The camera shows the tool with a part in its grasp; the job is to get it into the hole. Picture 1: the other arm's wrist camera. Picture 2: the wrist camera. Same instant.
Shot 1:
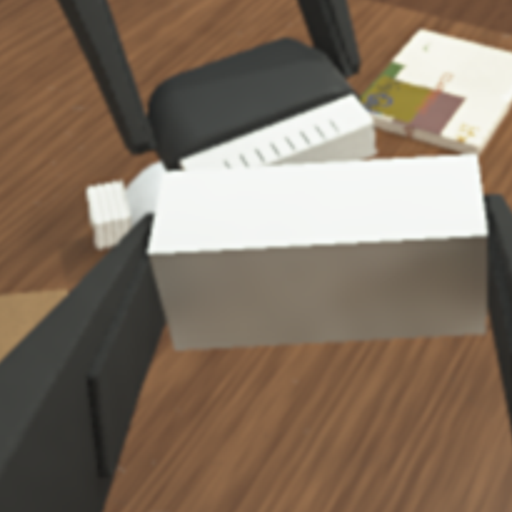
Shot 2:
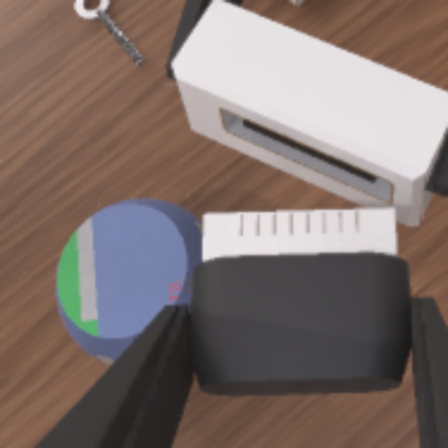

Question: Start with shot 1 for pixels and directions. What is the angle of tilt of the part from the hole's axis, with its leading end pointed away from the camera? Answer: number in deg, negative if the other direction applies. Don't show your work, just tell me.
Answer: -6.3
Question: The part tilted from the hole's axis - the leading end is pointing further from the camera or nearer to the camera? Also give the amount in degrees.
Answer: nearer, 6.3 degrees
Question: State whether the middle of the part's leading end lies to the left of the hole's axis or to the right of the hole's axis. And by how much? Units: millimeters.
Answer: left, 3.4 mm
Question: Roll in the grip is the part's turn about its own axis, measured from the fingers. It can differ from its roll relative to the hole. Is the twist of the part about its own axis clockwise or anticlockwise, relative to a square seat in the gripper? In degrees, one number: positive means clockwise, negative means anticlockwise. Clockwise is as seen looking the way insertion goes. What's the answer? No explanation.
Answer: 0.0
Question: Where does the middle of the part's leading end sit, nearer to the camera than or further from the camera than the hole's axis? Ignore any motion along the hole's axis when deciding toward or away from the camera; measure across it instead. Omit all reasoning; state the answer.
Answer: further
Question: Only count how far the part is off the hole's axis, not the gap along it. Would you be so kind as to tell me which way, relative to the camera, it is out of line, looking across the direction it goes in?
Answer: Away from the camera
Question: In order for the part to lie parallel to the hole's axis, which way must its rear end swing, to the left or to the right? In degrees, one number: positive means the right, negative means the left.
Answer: 26.2
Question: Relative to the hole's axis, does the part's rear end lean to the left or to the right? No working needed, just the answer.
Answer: left
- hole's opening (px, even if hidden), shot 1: [310, 203]
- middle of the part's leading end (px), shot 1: [290, 172]
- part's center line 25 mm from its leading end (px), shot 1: [233, 87]
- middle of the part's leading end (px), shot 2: [301, 218]
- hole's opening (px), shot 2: [305, 155]
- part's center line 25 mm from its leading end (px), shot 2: [300, 375]
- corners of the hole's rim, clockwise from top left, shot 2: [221, 108], [391, 182], [390, 202], [226, 130]
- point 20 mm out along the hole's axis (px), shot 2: [248, 259]
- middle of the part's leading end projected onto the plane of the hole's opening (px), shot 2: [326, 171]
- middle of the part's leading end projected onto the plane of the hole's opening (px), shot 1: [287, 217]
